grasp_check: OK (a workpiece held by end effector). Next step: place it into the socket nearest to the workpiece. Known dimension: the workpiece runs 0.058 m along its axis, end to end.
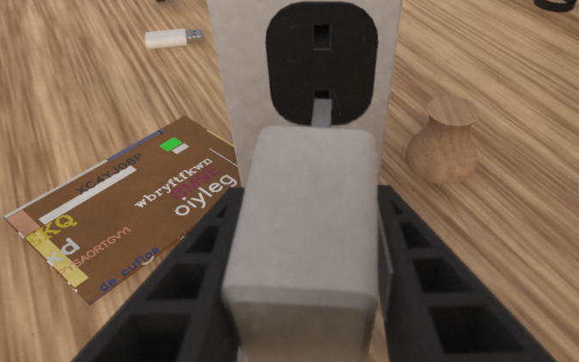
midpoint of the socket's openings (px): x=322, y=70
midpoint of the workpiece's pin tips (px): x=323, y=143
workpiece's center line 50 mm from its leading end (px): x=305, y=312
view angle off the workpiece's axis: 41°
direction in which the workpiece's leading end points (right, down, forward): [0.06, -0.79, 0.61]
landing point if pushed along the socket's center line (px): x=319, y=69
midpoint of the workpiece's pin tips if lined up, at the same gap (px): x=325, y=144
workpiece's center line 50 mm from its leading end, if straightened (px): x=330, y=307
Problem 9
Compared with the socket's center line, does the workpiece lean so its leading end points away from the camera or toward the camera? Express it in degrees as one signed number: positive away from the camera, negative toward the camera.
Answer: -2
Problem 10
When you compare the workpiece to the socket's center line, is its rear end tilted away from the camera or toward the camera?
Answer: away
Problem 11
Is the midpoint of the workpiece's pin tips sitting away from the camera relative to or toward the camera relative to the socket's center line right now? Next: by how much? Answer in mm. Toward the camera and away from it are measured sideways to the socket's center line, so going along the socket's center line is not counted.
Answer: toward, 1 mm
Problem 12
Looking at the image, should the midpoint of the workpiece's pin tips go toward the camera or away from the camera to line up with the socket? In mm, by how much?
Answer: away, 1 mm
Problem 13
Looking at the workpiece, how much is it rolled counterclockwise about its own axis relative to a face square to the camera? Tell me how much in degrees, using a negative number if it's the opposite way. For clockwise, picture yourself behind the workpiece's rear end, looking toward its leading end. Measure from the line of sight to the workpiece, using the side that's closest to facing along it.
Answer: 4
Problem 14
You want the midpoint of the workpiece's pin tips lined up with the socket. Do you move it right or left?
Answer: right
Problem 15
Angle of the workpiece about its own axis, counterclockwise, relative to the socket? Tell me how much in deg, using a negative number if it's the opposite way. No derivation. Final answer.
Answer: 0
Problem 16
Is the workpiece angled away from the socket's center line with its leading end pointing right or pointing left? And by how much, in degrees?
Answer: right, 6°
